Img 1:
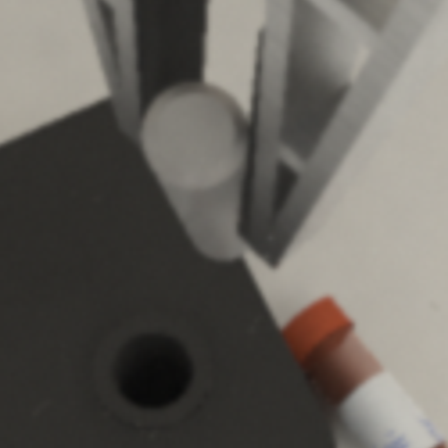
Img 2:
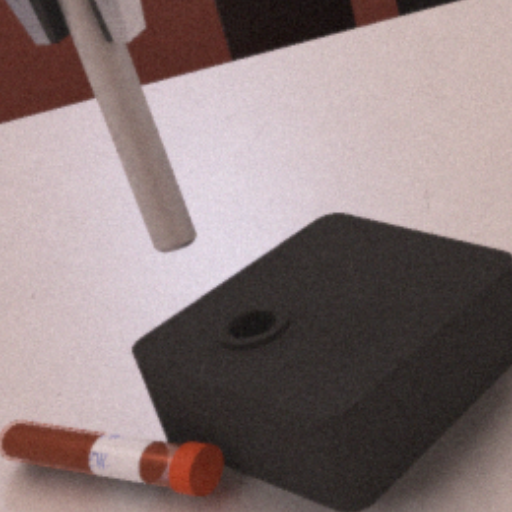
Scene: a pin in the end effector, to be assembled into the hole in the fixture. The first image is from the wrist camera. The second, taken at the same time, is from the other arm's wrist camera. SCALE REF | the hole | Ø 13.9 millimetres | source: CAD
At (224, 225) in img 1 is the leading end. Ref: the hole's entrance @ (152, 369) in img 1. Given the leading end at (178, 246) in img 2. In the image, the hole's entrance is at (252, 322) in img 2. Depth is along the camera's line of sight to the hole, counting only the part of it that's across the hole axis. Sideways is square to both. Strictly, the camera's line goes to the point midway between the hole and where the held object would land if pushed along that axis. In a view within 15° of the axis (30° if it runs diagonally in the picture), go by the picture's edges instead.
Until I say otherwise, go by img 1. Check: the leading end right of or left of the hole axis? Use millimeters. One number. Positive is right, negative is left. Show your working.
Leading end at (224, 225), hole at (152, 369)
Gap along the axis ≈ 37.9 mm
Pushed straight in, it lands at (231, 305)
Its miss has a component of 88.5 px right
Scale that way ≈ 5.69 px/mm
Offset = 88.5 / 5.69 = 15.6 mm
Final answer: 15.6

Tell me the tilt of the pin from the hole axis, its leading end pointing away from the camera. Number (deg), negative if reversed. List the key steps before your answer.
If it were straight, the pin would be seen about 22° from end-on
It's seen about 7° from end-on
Its back end leans 22 - 7 = 15° closer to the camera, so its leading end points farther from the camera
Final answer: 15

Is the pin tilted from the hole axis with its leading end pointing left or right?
Right

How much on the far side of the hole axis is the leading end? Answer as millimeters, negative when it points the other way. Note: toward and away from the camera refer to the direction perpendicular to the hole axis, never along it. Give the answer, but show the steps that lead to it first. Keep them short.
Img 1: leading end at (224, 225), hole at (152, 369)
Img 2: leading end at (178, 246), hole at (252, 322)
Let g be the gap along the axis, d the offset away from img 1's camera, and s the offset to the right in img 1
s ≈ 15.5 mm
In img 1 it looks 18.8 mm out along the axis: 0.3 g + 0.95 d - 0.09 s = 18.8
In img 2 it looks 25.3 mm out along the axis: 0.86 g - 0.49 d - 0.16 s = 25.3
Solving: g = 37.6 mm, d = 9.4 mm
Final answer: 9.4
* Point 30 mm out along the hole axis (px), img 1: (138, 315)
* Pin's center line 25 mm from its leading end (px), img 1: (218, 206)
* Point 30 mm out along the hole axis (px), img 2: (224, 236)
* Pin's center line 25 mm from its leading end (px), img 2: (144, 158)
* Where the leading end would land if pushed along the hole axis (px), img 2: (217, 360)

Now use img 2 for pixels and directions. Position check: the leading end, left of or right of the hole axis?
Left

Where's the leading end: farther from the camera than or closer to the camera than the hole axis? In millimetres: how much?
13.6 mm closer

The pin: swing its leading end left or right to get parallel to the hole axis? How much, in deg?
2° left
